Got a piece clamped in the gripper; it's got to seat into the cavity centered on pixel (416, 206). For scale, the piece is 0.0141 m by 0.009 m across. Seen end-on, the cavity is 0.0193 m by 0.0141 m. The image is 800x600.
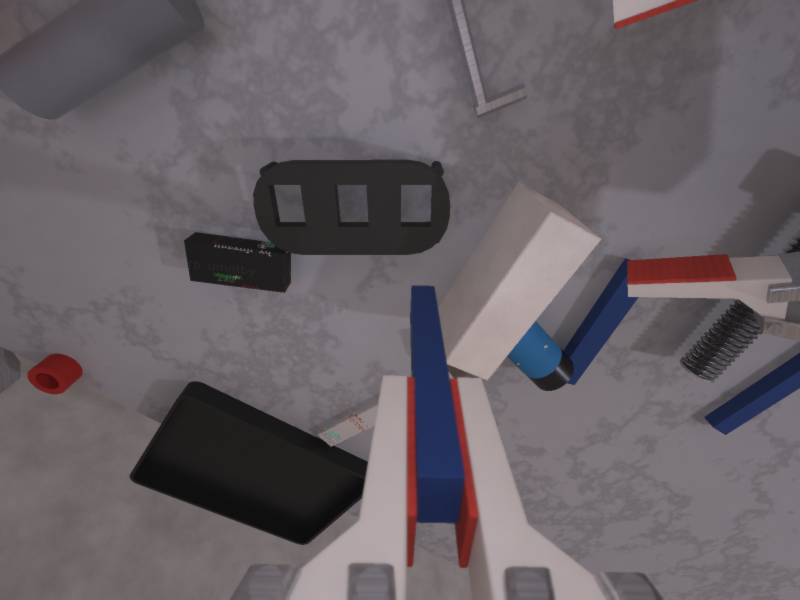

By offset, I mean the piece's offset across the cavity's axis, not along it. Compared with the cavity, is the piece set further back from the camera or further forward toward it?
Further back
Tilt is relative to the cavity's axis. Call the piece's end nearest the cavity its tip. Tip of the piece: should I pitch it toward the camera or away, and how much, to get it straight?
Toward, 3.1°
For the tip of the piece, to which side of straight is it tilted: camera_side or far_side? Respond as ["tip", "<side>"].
["tip", "far_side"]
